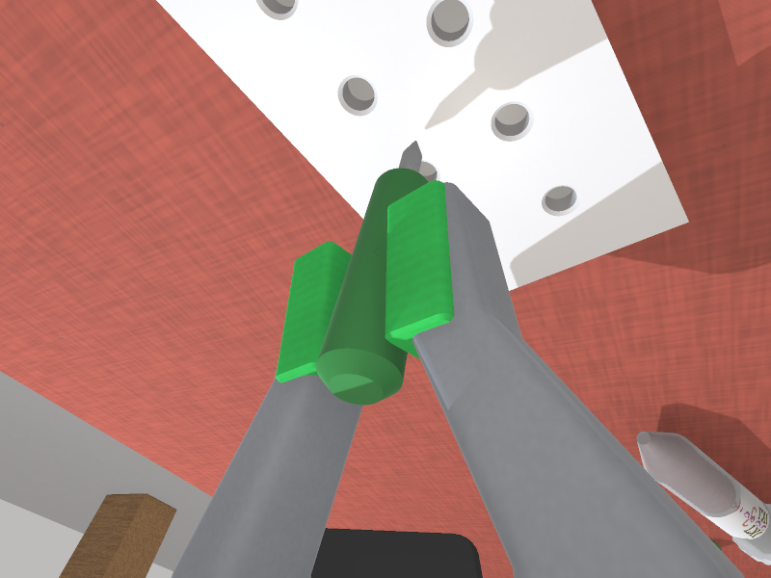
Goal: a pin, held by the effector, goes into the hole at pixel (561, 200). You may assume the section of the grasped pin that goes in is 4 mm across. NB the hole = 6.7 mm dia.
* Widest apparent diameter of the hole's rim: 32 px
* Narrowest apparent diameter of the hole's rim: 24 px
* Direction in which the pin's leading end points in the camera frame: [0.16, -0.71, 0.69]
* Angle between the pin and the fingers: 13.1°
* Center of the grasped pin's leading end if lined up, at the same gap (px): [562, 207]
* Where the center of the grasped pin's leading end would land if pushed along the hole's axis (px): [417, 135]
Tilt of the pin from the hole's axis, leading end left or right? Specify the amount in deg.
Left, 0.1°
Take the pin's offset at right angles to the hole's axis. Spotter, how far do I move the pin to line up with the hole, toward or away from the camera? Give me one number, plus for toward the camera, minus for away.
-18 mm
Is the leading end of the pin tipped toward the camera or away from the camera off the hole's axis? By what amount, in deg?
Toward, 0.1°
